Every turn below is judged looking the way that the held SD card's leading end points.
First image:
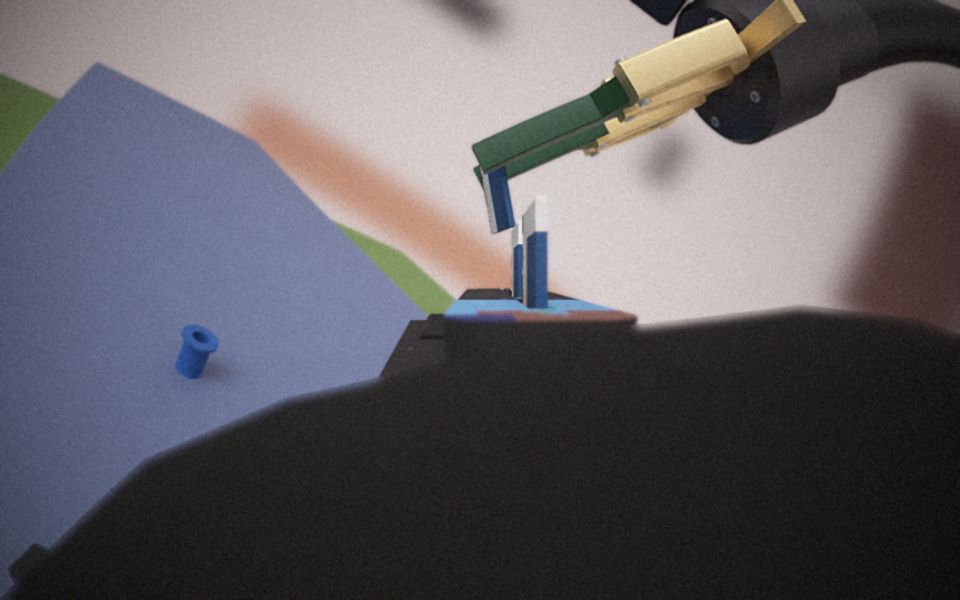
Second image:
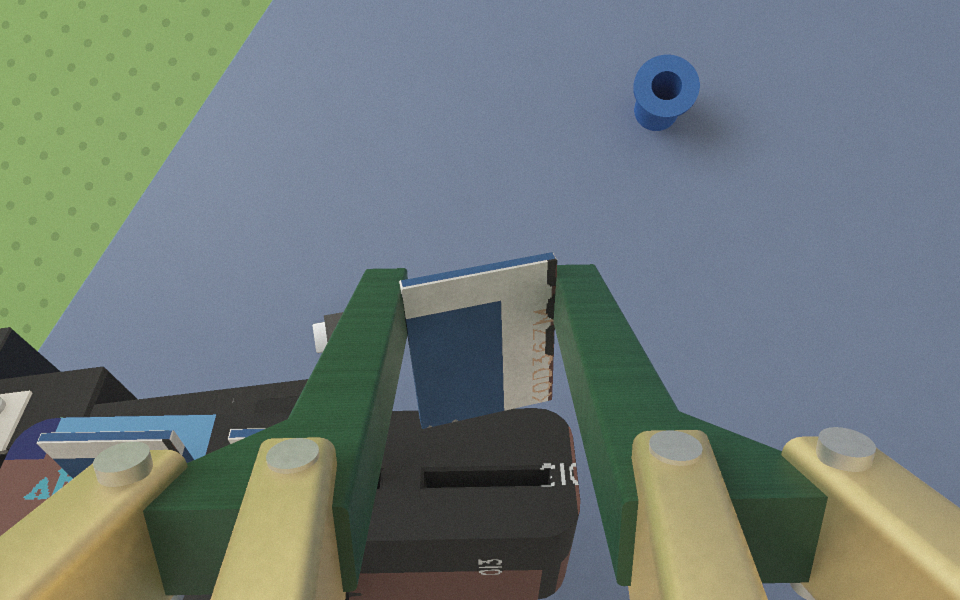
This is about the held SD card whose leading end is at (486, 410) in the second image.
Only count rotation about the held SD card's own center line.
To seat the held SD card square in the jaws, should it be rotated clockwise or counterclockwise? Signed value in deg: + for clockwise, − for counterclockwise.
14
